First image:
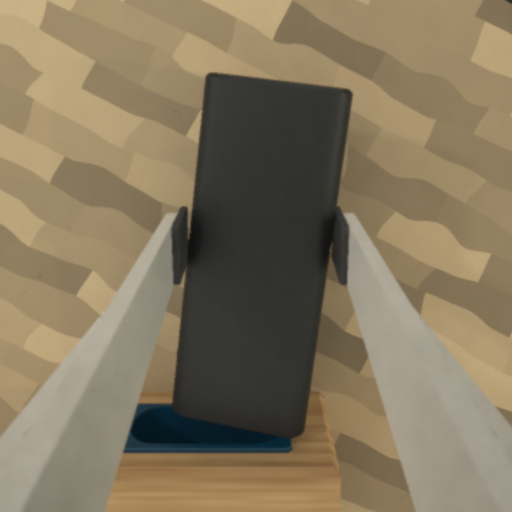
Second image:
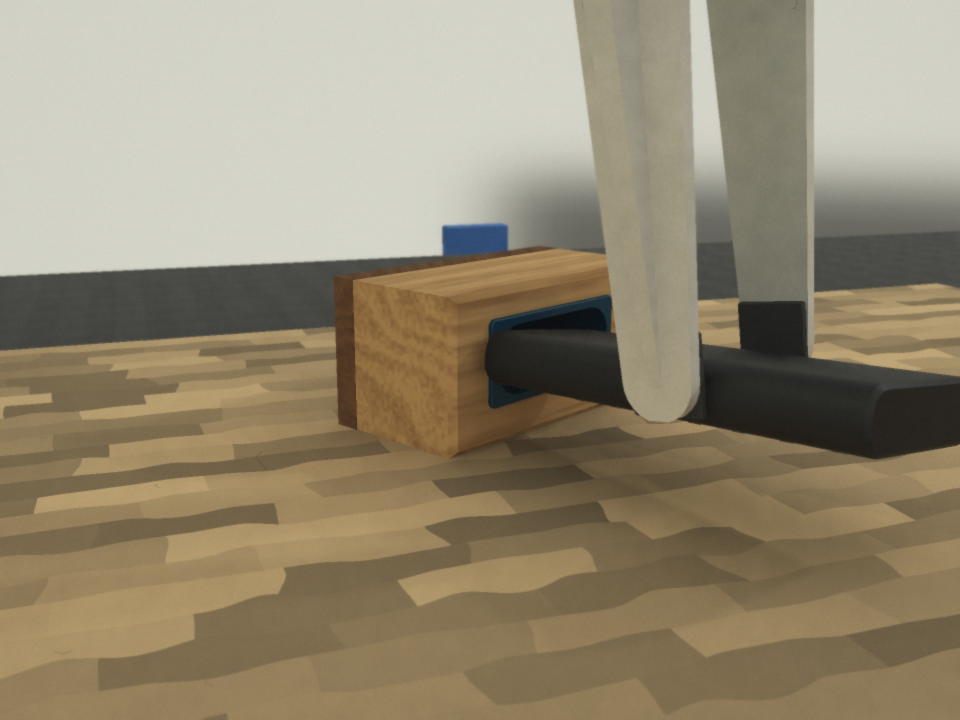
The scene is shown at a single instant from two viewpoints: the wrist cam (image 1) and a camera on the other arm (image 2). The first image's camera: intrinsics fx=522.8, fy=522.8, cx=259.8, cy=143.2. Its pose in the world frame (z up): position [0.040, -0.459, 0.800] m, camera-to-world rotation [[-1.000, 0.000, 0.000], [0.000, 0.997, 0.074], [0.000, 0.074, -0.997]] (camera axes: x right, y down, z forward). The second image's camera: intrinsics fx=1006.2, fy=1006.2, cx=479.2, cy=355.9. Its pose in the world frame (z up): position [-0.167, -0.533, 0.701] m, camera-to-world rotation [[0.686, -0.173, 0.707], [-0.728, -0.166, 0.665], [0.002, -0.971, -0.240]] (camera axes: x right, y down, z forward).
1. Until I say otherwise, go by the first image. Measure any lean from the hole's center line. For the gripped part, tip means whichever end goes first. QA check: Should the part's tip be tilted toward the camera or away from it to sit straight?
The tip should be tilted 5° toward the camera.

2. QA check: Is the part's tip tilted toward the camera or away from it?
The tip is tilted 5° away from the camera.

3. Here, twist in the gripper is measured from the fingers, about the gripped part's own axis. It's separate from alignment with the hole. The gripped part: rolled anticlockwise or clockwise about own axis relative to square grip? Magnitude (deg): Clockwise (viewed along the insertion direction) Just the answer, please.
8° clockwise

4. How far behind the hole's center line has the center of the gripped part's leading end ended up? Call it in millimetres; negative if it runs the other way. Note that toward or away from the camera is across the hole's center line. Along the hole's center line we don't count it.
-1.4

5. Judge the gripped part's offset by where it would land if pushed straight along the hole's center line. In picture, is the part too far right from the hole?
Yes

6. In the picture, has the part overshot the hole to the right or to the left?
It has overshot to the right.

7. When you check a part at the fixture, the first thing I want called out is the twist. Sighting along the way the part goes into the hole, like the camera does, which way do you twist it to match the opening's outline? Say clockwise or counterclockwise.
counterclockwise

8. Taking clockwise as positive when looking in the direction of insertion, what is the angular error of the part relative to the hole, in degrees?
8°
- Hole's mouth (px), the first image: [207, 424]
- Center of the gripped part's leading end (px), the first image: [238, 415]
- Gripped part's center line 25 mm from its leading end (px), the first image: [246, 345]
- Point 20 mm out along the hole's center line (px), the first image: [207, 366]
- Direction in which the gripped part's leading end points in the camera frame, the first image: [-0.12, 0.98, 0.15]
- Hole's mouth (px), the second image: [555, 349]
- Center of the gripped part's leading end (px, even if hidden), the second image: [542, 355]
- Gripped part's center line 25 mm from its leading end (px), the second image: [607, 365]
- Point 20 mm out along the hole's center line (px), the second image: [611, 360]
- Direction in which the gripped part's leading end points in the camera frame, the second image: [-0.64, -0.11, 0.76]
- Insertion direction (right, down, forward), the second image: [-0.73, -0.17, 0.67]
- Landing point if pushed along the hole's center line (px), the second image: [533, 353]
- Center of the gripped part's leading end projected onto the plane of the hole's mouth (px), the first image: [238, 425]

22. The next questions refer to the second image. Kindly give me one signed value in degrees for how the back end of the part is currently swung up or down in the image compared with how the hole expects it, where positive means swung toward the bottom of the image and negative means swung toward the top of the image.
-2°

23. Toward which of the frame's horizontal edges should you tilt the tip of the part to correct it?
Toward the top edge
